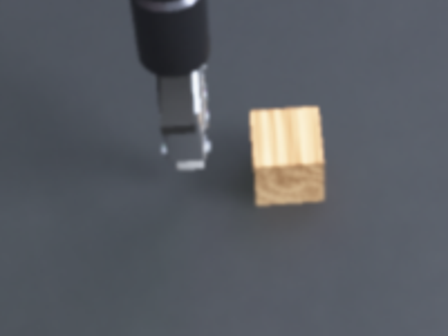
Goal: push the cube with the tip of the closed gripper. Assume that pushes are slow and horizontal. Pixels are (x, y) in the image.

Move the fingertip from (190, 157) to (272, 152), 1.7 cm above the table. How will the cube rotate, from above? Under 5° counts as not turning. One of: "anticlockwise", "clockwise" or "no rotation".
no rotation
